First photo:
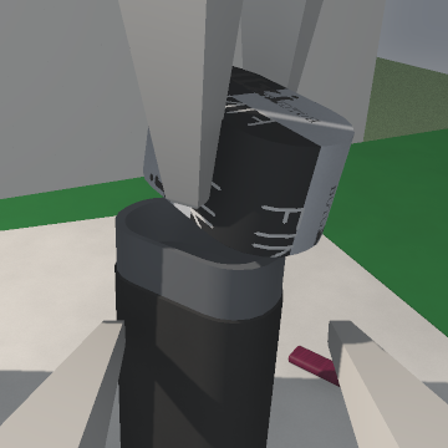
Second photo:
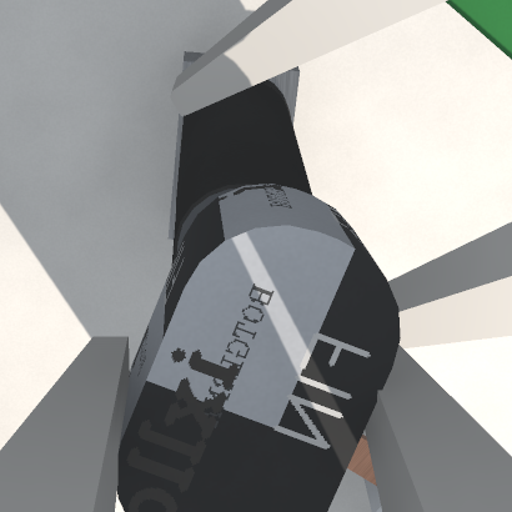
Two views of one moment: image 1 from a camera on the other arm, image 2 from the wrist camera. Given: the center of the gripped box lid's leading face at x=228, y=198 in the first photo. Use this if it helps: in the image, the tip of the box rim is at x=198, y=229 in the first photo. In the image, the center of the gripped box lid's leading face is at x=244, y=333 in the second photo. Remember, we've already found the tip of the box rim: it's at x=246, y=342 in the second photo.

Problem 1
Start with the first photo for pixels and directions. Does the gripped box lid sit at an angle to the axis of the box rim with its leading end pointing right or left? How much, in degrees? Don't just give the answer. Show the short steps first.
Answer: Leading end at x=228, y=198
20 mm back along its center line: x=242, y=130
If it were straight, that would be at x=232, y=126
The difference has a component of 10.1 px right
At about 3.95 px/mm, that's 10.1 / 3.95 = 2.6 mm
Its rear end leans asin(2.6 / 20) = 7° that way, so its leading end points left
Final answer: Left, 7°
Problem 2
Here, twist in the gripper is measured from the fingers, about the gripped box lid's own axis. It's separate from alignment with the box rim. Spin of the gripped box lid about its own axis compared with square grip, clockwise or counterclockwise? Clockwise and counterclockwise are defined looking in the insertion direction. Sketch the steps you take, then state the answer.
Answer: Across its leading end, its midline runs from x=169, y=154 to x=302, y=252
Square in the fingers, that would run from x=144, y=163 to x=324, y=238
So it's rolled about 22° clockwise
Final answer: Clockwise
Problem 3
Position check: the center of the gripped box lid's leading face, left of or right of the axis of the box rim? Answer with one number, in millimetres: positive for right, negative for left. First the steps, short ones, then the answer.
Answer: Leading end at x=228, y=198, box rim at x=198, y=229
Gap along the axis ≈ 11.4 mm
Pushed straight on, it lands at x=226, y=235
Its miss has a component of 28.1 px right
Scale that way ≈ 3.56 px/mm
Offset = 28.1 / 3.56 = 7.9 mm
Final answer: +7.9
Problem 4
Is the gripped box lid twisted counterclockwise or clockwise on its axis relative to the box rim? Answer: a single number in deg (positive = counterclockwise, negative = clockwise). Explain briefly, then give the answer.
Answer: Across its leading end, its midline runs from x=169, y=154 to x=302, y=252
Matched to the box rim, that would run from x=149, y=160 to x=320, y=242
So it's rolled about 17° clockwise
Final answer: -17
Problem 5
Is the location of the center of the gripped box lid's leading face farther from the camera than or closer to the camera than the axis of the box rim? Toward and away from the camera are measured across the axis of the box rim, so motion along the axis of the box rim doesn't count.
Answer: Closer
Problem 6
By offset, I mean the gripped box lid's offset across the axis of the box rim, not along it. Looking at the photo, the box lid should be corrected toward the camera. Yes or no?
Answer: No
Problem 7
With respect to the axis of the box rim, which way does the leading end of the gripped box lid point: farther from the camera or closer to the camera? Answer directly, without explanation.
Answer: Farther
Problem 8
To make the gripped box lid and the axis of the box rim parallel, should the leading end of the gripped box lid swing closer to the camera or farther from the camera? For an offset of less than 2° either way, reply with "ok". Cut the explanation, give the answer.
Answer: Closer
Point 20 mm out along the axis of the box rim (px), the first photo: x=200, y=163
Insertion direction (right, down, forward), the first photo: [-0.03, 0.91, 0.41]
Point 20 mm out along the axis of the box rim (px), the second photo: x=251, y=402
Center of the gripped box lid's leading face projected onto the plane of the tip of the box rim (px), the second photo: x=242, y=302
